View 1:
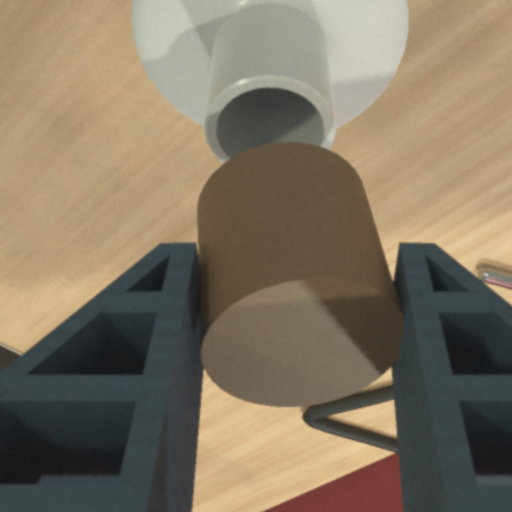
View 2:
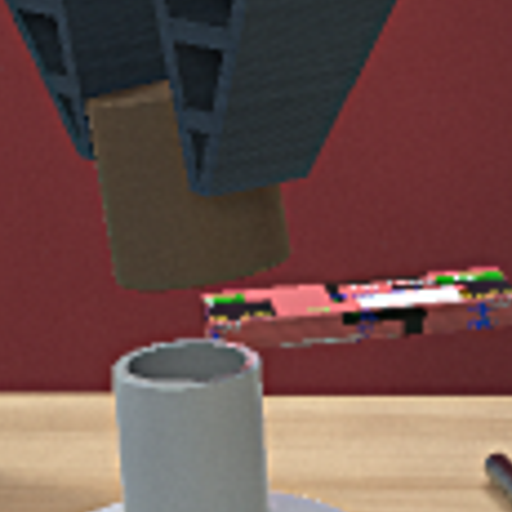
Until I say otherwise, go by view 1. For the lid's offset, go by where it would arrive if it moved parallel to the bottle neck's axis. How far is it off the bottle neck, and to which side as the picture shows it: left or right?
1.6 mm to the right
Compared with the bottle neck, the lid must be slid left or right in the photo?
Left
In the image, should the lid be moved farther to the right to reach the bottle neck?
No
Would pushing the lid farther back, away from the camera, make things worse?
Yes
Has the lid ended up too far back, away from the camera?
Yes
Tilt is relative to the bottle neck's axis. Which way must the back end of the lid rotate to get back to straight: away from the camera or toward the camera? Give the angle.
Away from the camera, 2.8°
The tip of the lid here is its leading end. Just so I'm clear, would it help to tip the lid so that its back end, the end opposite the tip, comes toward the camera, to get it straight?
No
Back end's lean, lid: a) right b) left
a
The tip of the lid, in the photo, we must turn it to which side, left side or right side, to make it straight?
right
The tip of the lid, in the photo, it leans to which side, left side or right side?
left
